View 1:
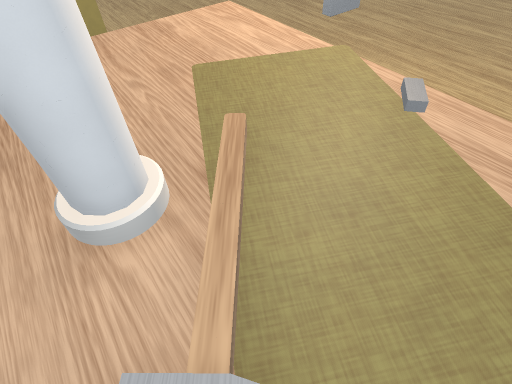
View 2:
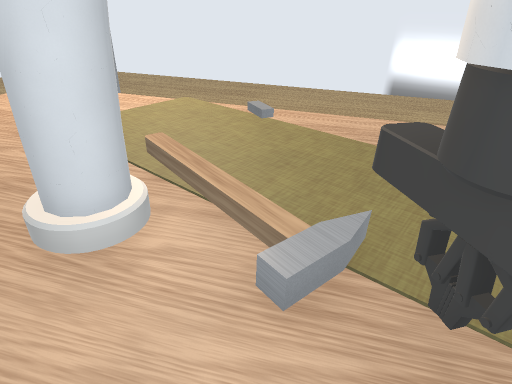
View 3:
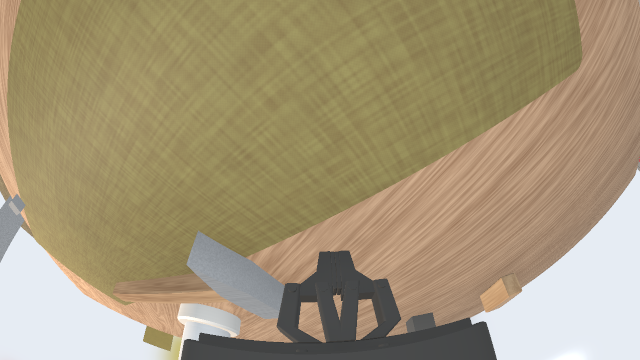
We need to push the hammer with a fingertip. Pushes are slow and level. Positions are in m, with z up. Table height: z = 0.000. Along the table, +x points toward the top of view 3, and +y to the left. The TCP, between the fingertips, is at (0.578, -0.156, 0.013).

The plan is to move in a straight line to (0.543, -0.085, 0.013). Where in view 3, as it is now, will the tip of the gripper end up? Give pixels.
(232, 279)

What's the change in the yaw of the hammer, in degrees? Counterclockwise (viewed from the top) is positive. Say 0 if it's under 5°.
24

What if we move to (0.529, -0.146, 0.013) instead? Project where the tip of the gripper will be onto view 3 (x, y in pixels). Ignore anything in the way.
(316, 289)
